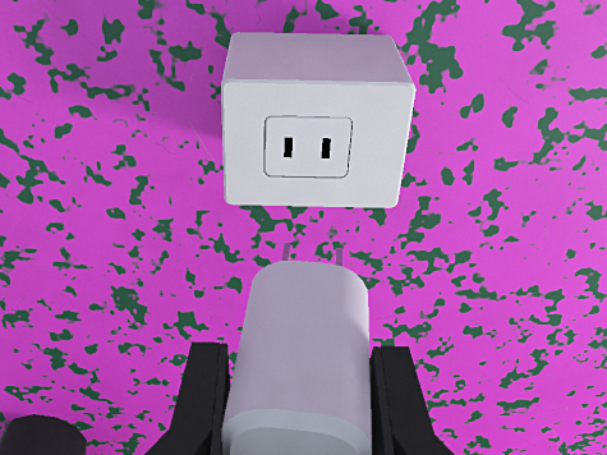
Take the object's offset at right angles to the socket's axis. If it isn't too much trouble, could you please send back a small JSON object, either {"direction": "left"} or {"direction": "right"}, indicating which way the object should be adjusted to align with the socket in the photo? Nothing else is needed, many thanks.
{"direction": "right"}

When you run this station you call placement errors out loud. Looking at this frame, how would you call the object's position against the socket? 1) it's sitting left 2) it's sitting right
1

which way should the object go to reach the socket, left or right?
right

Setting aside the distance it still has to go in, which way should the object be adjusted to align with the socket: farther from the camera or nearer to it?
Farther

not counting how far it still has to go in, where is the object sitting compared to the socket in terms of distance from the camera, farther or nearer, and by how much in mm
nearer, 4.7 mm

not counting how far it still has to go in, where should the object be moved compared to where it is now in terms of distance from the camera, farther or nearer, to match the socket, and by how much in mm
farther, 4.7 mm

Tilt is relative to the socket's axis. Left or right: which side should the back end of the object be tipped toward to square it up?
Right
